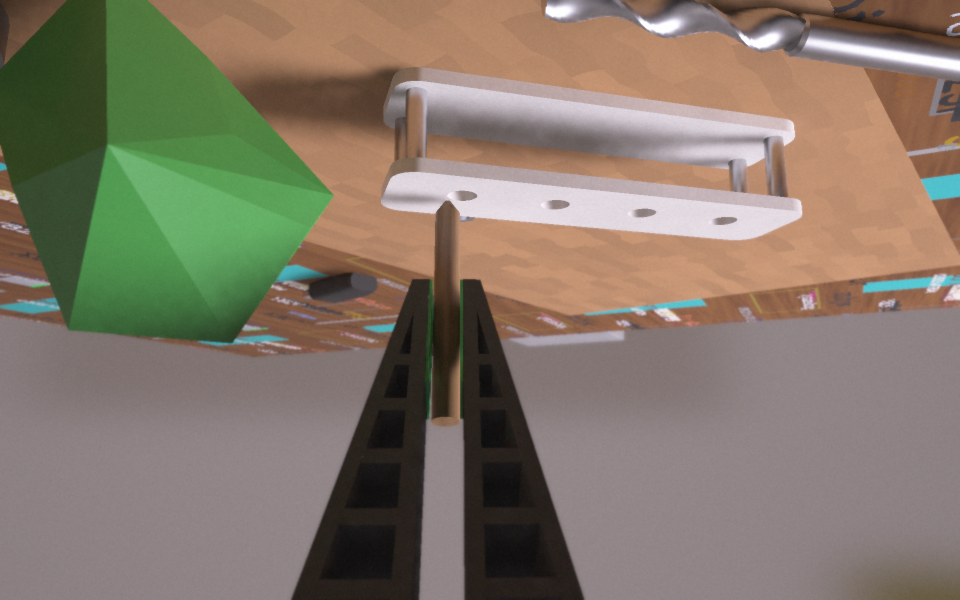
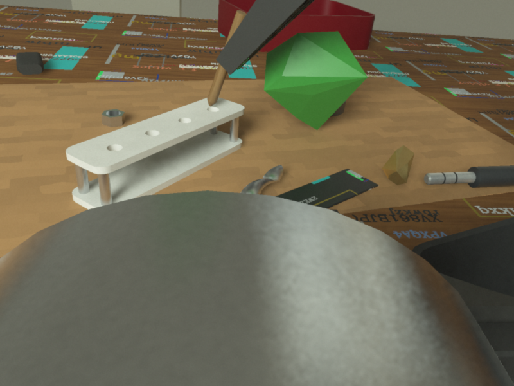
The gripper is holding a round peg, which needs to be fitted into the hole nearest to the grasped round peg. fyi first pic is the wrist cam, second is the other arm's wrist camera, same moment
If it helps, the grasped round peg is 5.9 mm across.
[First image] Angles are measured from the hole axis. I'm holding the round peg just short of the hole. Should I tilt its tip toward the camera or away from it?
Toward the camera.

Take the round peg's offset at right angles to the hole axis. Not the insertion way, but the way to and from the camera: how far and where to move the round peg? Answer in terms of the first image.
3.6 mm closer to the camera

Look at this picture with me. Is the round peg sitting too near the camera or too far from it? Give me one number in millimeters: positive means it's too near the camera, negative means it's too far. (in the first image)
-3.6 mm

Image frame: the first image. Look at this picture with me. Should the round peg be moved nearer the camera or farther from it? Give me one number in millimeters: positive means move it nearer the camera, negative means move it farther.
+3.6 mm

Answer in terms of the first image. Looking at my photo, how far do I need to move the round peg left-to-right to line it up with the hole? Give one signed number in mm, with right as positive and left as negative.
+3.5 mm

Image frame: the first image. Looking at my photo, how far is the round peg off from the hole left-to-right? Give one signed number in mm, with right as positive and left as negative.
-3.5 mm
